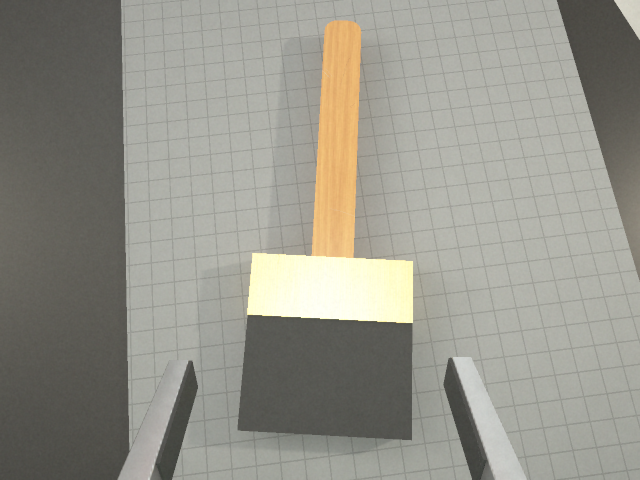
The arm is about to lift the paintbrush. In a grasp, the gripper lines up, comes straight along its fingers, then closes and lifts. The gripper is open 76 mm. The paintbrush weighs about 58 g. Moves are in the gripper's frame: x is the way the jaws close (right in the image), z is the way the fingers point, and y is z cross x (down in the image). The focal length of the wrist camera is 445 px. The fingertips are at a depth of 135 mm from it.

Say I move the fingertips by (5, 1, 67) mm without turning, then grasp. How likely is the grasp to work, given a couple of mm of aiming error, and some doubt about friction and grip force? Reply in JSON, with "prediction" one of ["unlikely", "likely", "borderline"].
{"prediction": "likely"}

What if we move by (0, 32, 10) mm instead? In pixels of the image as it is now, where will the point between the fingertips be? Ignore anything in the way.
(321, 411)

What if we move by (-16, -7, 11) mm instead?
(269, 329)

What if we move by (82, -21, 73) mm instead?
(513, 200)

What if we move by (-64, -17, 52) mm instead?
(153, 239)
